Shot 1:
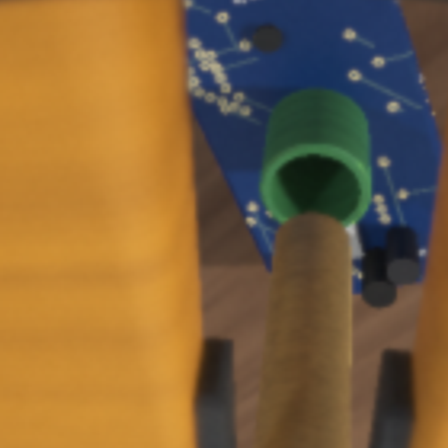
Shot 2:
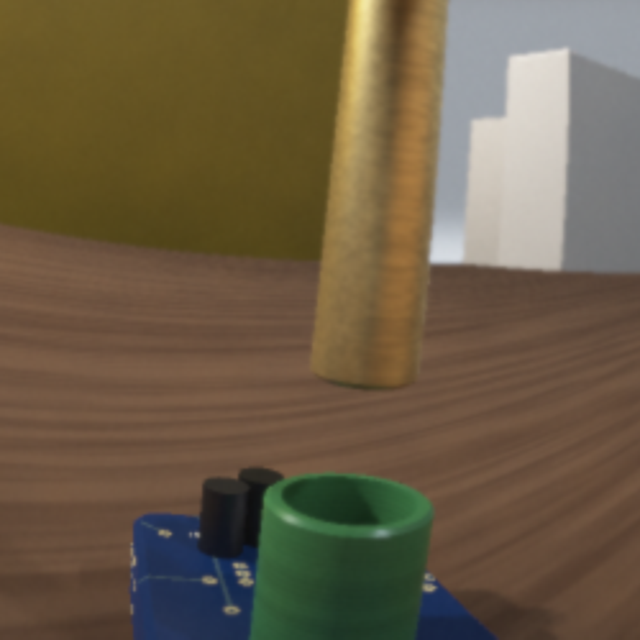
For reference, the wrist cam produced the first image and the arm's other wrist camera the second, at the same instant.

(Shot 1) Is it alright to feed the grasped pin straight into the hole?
Yes. It's lined up and straight, so slide it straight in.

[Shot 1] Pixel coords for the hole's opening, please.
(315, 191)

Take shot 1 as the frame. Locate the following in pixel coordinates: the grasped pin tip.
(312, 241)

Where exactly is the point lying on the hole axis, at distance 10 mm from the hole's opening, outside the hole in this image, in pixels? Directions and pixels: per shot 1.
(313, 237)

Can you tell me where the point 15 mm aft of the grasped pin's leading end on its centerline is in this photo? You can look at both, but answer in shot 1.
(308, 326)

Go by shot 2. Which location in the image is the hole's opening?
(349, 499)

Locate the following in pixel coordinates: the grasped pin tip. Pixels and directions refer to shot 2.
(363, 379)

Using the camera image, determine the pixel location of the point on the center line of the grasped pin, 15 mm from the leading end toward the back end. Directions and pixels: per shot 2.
(381, 199)

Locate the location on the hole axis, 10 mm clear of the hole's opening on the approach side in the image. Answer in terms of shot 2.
(362, 391)

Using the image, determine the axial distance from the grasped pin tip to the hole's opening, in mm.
11.1

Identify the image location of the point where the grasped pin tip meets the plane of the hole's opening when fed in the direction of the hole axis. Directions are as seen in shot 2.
(350, 500)

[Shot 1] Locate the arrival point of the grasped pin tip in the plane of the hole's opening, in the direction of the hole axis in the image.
(315, 190)
